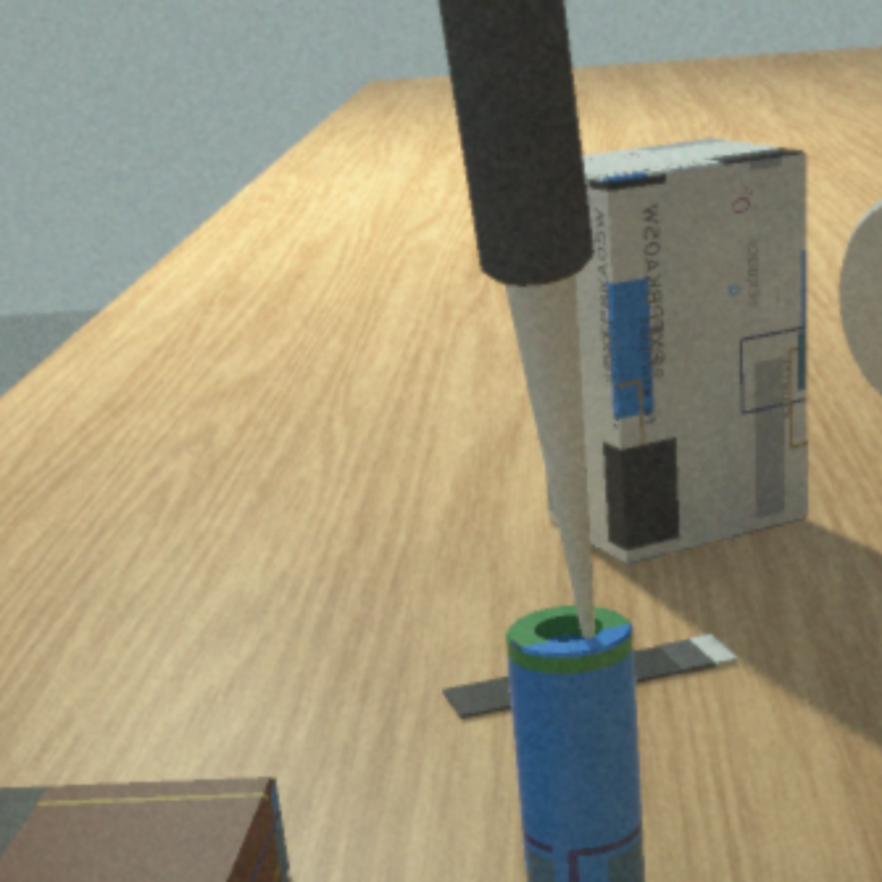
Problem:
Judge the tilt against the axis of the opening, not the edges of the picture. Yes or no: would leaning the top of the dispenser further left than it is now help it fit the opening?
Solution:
no
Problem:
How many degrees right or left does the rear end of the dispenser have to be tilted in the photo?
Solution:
3.7° right.
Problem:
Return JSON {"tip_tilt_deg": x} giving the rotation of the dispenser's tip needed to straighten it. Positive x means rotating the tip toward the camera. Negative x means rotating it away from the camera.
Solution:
{"tip_tilt_deg": 8.1}
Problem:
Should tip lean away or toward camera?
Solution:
toward
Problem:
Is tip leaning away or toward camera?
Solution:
away
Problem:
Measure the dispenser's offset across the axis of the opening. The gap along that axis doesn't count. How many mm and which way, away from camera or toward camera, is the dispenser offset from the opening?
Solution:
3.0 mm toward the camera.
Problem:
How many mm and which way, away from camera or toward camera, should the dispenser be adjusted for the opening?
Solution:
3.0 mm away from the camera.
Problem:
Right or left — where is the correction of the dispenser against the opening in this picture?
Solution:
Left
